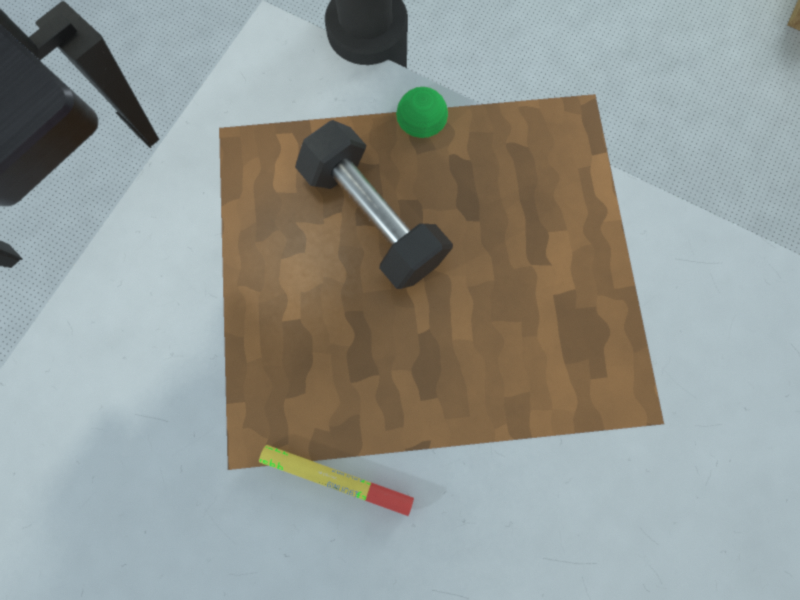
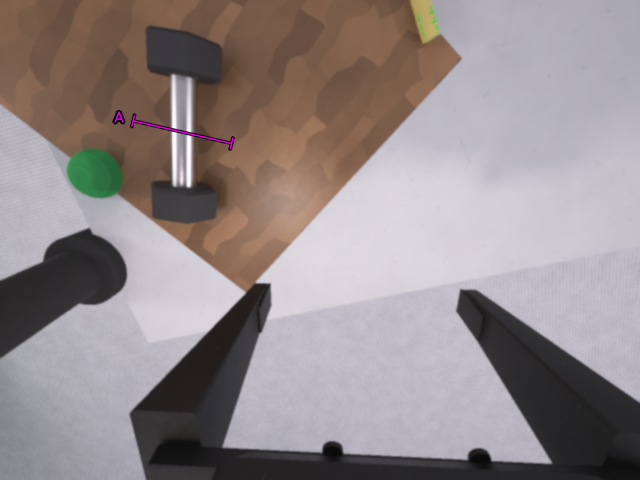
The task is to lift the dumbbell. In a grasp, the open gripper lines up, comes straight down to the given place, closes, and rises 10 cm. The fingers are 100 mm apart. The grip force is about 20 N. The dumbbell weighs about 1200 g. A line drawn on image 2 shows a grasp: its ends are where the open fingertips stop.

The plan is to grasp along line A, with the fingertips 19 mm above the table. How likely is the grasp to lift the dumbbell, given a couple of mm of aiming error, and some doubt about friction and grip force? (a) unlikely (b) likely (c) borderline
b
